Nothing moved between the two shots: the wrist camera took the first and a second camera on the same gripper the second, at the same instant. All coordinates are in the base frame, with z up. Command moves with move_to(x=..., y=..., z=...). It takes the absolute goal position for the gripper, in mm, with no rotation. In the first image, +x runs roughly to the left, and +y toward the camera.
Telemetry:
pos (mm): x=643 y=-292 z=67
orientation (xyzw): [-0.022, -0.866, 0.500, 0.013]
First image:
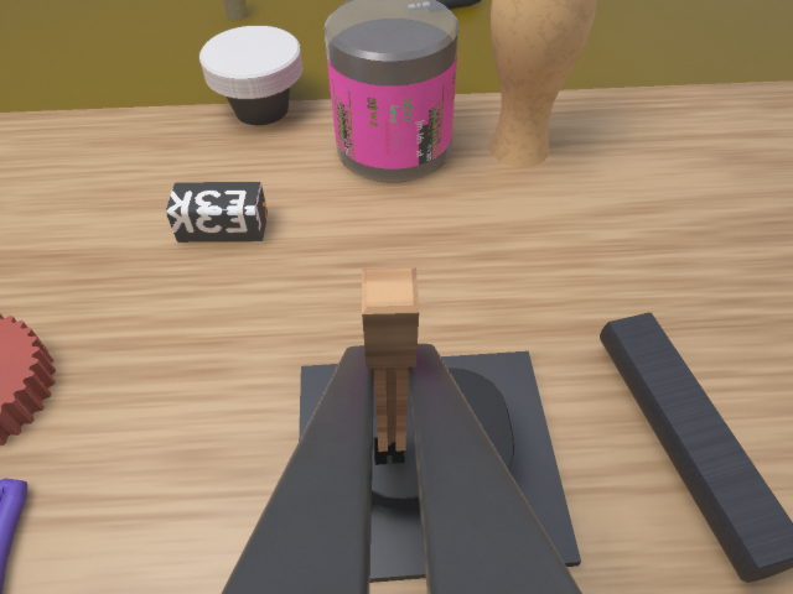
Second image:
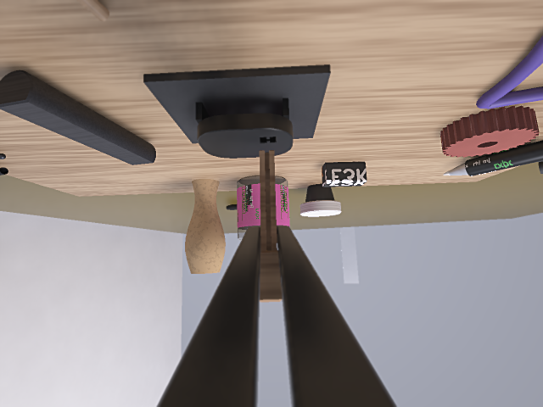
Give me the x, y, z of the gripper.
x=643 y=-292 z=67
